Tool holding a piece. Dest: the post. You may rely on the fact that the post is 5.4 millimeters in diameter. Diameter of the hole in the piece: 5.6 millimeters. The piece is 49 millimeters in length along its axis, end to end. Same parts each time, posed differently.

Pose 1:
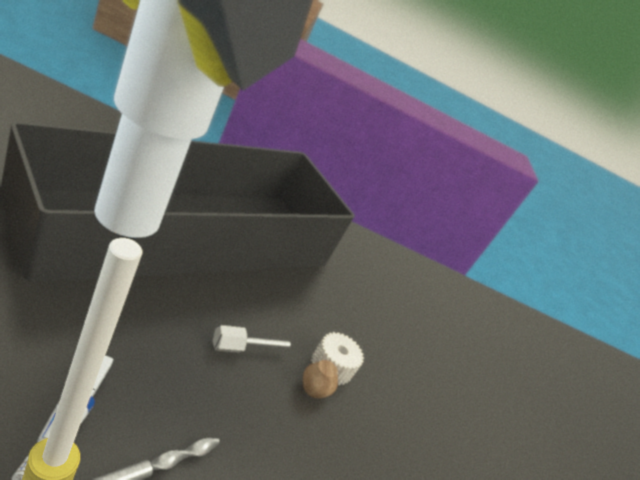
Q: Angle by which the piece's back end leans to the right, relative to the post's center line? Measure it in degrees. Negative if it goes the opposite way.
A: 0
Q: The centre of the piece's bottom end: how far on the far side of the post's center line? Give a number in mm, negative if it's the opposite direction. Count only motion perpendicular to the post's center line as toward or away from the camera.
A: -1.6
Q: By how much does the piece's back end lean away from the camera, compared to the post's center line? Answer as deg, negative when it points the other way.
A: 0
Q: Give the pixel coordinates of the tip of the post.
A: (126, 247)
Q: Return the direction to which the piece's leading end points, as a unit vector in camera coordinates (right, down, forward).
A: [-0.43, 0.74, 0.52]

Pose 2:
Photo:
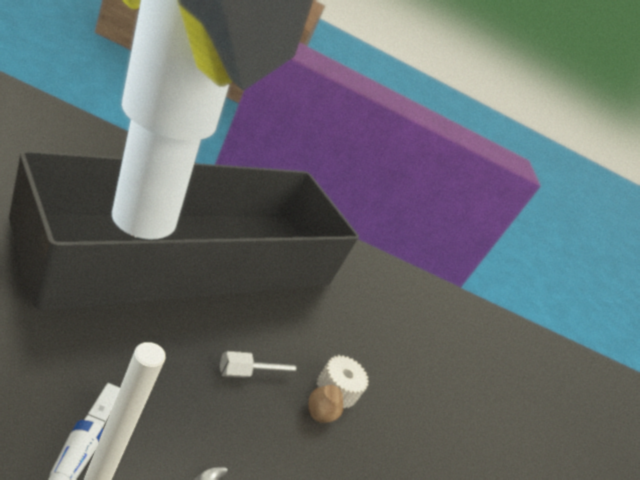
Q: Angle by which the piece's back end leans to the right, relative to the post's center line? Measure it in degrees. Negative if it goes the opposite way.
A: -4
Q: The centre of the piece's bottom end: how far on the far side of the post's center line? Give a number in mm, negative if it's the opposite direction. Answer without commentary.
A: 6.6
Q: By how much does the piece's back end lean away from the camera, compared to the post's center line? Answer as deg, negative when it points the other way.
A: -2
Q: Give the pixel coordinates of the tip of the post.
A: (150, 353)
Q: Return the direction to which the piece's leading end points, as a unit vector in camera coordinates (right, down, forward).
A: [-0.36, 0.75, 0.56]

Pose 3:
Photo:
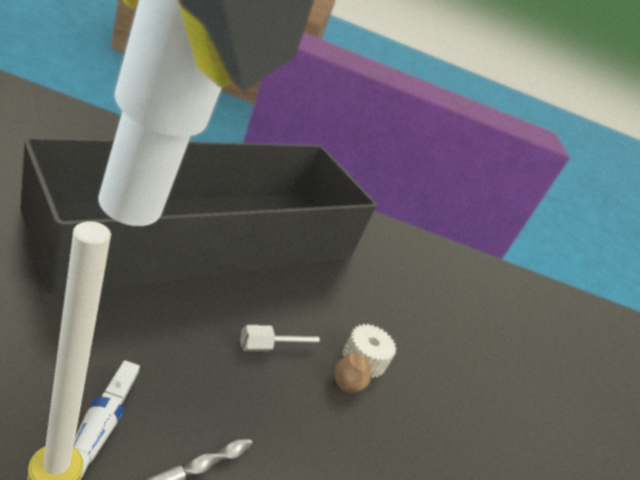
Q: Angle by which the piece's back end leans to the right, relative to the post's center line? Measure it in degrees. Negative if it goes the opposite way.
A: 5
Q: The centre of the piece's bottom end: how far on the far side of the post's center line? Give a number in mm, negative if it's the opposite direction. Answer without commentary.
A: 5.8
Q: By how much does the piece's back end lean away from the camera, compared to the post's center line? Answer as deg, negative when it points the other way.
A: -6
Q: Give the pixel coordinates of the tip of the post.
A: (92, 231)
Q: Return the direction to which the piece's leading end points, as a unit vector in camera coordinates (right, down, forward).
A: [-0.43, 0.68, 0.59]

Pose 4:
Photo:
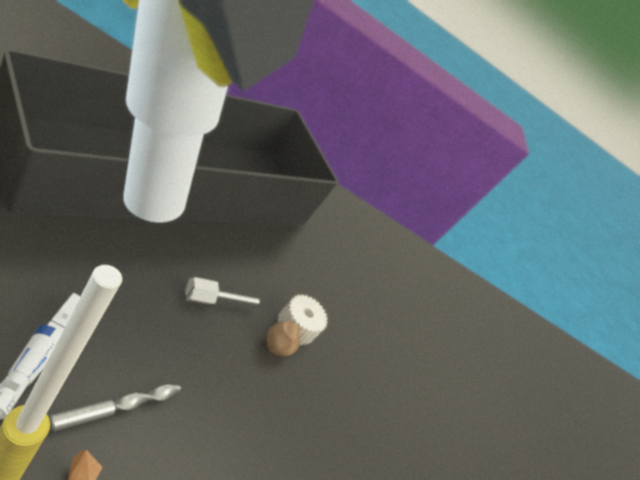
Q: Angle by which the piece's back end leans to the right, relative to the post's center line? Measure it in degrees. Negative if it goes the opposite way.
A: -12
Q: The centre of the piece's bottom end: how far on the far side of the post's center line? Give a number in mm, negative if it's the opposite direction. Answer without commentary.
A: 1.0
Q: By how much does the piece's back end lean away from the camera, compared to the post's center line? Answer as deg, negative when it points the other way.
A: -4
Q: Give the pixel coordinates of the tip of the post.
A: (108, 275)
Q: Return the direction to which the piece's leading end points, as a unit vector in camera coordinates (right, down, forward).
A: [-0.34, 0.66, 0.68]

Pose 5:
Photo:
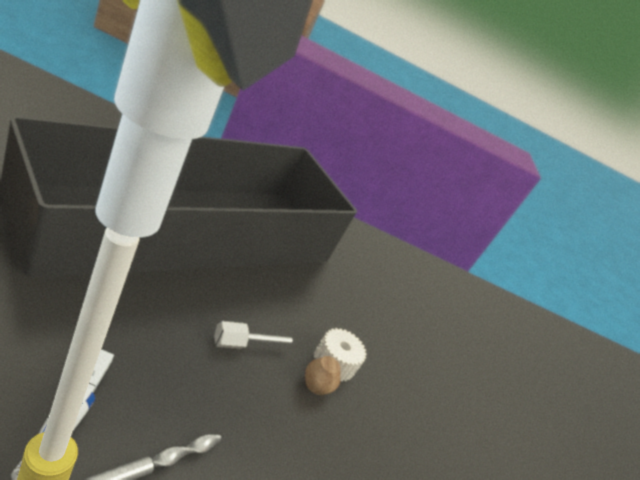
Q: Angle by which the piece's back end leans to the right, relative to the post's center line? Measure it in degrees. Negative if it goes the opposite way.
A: 0
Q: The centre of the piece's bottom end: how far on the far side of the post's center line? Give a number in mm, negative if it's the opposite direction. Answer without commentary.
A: 0.0
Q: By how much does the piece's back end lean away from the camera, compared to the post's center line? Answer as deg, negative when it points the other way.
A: 0
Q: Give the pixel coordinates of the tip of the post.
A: (123, 233)
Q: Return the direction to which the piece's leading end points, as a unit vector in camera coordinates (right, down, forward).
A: [-0.42, 0.74, 0.52]
